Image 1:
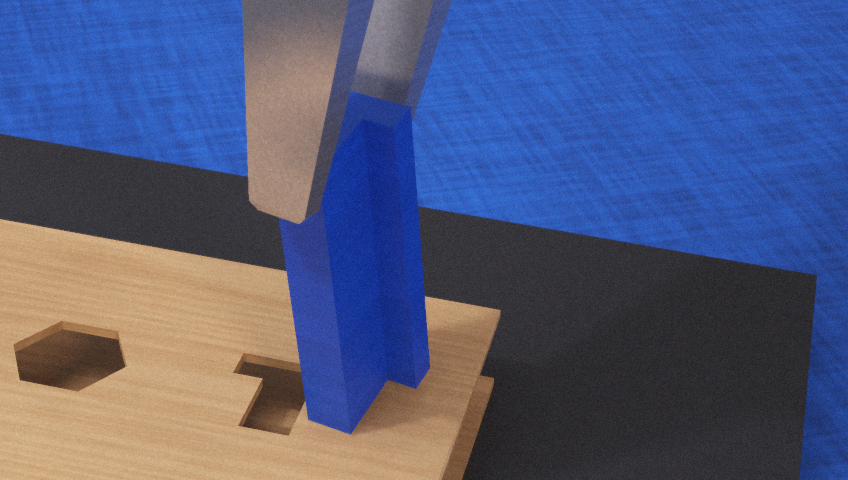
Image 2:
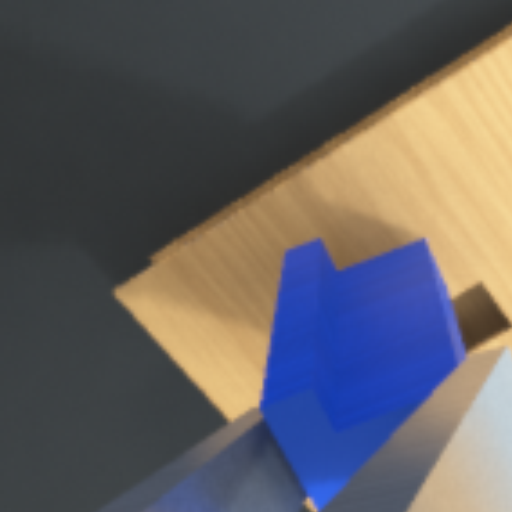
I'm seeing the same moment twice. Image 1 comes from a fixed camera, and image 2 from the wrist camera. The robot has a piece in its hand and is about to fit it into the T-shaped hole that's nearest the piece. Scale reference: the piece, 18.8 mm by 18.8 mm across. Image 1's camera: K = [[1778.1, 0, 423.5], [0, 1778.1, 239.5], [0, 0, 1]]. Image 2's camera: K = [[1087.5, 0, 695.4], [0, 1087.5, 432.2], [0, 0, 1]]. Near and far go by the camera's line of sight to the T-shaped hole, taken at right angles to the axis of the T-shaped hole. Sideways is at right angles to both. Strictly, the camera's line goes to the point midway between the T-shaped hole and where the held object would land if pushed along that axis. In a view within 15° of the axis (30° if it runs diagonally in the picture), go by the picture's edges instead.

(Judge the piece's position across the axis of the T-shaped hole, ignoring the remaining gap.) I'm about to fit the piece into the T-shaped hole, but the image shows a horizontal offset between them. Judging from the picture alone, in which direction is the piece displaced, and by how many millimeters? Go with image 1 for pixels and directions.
Right, 12.7 mm.
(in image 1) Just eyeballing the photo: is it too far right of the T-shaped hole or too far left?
It's too far right.
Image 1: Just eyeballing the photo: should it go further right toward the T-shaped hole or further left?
It should go further left.
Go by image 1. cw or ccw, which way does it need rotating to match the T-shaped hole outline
ccw
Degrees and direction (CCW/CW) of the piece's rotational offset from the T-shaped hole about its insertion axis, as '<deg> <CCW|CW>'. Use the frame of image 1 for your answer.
13 CW
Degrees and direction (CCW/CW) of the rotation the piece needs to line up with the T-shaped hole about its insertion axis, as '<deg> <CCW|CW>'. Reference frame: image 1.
13 CCW
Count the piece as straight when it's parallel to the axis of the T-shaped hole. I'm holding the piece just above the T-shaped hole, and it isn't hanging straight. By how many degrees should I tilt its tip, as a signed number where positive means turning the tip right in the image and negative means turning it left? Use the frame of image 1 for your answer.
-7°
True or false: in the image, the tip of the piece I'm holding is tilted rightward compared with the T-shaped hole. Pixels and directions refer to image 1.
True
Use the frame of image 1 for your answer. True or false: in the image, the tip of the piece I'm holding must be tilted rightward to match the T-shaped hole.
False
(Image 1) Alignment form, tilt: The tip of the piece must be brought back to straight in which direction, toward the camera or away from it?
The tip must be brought back 9° toward the camera.
